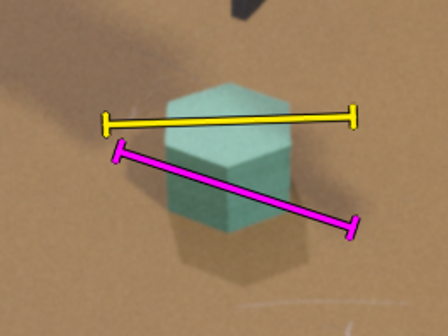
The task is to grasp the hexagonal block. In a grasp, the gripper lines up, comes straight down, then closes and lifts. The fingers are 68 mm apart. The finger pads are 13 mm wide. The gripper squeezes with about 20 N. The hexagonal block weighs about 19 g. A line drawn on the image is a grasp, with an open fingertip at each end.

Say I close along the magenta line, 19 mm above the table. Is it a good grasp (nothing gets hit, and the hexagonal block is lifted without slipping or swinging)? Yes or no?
No
